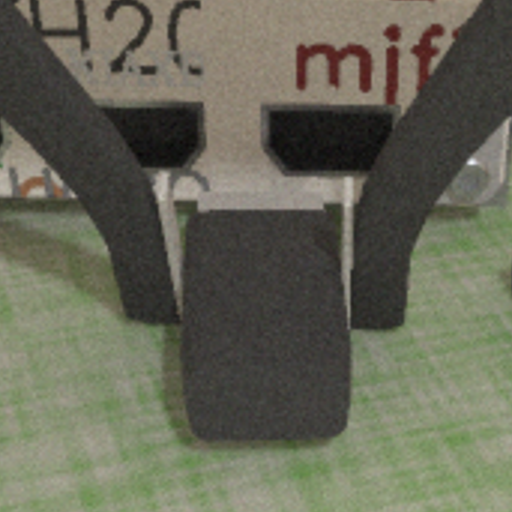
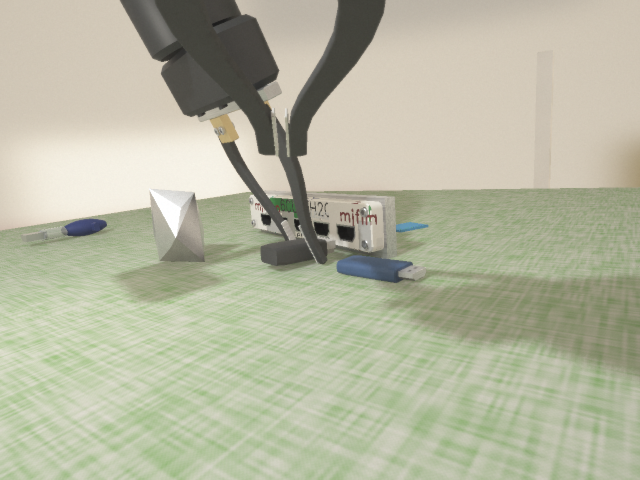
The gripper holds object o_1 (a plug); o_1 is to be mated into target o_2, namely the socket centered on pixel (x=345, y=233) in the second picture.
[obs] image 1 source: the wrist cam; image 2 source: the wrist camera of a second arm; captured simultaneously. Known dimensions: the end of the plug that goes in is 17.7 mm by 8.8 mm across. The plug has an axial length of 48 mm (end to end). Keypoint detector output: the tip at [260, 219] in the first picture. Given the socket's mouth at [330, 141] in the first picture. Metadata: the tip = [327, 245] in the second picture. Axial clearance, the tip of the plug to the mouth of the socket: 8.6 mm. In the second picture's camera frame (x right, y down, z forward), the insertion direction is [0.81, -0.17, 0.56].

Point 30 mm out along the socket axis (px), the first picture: [331, 248]
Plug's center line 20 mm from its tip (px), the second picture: [304, 249]
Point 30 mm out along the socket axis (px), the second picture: [309, 240]
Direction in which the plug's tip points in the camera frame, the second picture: [0.78, -0.13, 0.61]
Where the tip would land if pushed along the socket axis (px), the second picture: [337, 242]
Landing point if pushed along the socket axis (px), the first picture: [262, 190]
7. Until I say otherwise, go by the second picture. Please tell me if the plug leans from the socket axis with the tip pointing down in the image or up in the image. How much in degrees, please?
2° down
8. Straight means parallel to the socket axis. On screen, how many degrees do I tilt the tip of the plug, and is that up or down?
2°, up
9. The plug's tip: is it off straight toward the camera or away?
Away, by 4°.
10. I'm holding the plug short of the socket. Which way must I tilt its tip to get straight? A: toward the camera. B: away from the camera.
A
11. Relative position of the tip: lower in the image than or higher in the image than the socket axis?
Lower
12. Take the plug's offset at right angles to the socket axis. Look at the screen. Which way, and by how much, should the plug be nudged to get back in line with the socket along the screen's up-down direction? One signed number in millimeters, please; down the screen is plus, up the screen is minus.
-5 mm
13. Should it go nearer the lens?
Yes
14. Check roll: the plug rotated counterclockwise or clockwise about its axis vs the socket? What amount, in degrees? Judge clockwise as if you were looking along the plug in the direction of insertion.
0°
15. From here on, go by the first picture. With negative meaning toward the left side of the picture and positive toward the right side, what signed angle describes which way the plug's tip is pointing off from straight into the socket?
-3°
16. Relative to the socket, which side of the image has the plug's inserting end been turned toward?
Left
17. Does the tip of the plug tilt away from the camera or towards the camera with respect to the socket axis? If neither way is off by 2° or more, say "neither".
Away
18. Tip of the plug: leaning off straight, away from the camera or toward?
Away
